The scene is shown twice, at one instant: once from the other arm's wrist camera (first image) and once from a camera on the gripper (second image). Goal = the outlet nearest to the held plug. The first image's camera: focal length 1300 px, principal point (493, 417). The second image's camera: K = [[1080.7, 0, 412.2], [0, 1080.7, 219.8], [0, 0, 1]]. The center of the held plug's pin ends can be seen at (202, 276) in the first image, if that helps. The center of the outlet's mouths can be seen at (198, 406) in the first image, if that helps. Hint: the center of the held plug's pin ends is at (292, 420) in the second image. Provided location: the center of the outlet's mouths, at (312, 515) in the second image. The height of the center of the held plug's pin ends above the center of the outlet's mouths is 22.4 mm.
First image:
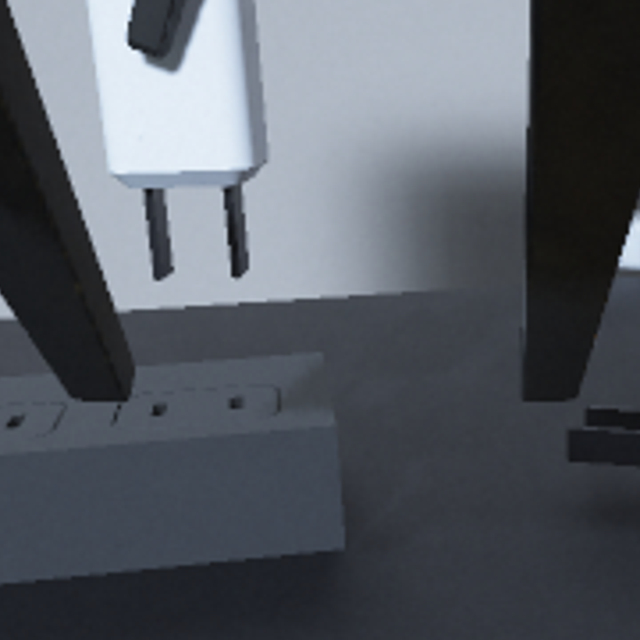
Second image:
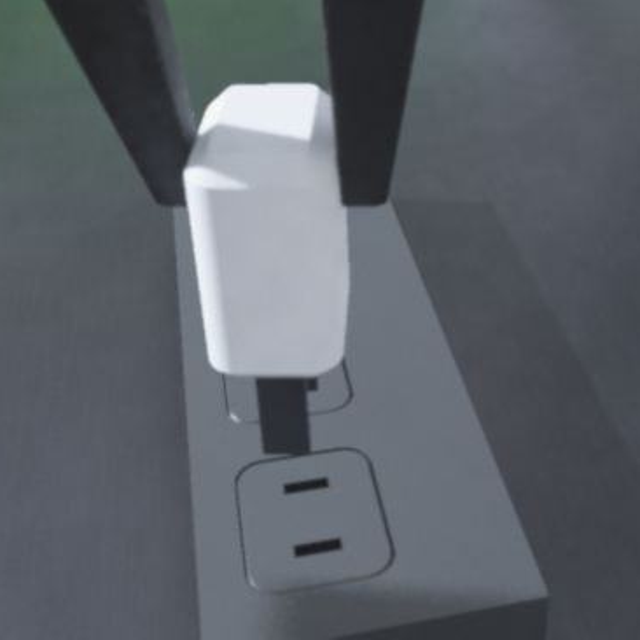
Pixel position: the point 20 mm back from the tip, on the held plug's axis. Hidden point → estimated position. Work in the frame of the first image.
(189, 151)

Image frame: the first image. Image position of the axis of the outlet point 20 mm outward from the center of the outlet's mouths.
(185, 289)

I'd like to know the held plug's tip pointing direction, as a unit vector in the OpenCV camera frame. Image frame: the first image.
[0.04, 0.95, 0.30]

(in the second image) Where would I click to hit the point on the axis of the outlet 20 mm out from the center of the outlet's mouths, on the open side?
(304, 416)

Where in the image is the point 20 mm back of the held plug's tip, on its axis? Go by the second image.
(281, 302)

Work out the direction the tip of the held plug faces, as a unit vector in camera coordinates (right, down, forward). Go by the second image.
[0.01, 0.85, 0.52]

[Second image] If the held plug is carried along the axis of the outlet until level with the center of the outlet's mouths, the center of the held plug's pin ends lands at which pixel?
(302, 533)

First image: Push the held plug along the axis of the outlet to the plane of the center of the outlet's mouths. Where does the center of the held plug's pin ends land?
(216, 407)

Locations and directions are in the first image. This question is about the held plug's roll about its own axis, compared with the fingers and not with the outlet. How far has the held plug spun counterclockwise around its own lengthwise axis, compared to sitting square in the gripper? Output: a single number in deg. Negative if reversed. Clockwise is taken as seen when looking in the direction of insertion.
0.1

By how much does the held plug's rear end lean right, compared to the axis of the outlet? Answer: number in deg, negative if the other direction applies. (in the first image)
0.0

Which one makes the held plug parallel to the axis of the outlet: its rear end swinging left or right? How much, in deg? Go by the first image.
0.0°

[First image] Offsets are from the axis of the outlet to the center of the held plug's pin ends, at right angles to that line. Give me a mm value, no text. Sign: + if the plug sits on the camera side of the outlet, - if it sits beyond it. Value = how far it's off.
2

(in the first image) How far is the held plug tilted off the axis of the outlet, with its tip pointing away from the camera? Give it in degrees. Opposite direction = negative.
0.0

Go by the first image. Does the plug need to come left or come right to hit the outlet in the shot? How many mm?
Left, 3 mm

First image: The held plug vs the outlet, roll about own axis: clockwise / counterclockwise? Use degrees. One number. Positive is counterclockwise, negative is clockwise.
-12.4
